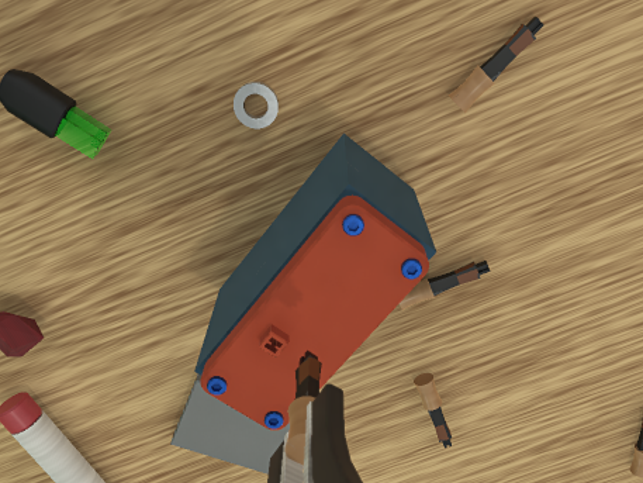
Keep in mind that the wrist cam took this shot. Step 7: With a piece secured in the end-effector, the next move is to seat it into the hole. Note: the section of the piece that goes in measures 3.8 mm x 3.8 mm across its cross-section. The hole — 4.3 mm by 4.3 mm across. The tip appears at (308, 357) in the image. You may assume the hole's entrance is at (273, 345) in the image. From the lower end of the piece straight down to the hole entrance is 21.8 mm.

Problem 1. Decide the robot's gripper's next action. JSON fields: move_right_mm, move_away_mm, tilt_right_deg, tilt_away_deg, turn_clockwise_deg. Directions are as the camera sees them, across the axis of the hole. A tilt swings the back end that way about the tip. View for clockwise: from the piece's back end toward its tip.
{"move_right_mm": -10.8, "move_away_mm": 9.9, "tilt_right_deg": 0, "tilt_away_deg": 0, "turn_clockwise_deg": 0}
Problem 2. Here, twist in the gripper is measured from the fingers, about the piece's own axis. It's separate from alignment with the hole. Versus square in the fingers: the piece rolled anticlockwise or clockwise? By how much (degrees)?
Hard to tell from this view: probably between 27° clockwise and 5° anticlockwise. A closer look or another angle would help.
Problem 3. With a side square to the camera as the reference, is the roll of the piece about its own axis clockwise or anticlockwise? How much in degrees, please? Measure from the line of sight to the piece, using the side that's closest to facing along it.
Unclear from this view: probably between 40° clockwise and 8° clockwise. A closer look or another angle would help.
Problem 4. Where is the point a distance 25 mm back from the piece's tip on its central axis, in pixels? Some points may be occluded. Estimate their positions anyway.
(306, 409)
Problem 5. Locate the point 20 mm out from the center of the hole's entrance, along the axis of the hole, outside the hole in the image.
(268, 380)
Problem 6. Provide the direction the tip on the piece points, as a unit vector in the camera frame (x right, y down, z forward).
[-0.05, -0.46, 0.89]
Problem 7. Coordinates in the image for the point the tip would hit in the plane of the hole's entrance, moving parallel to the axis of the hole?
(310, 321)
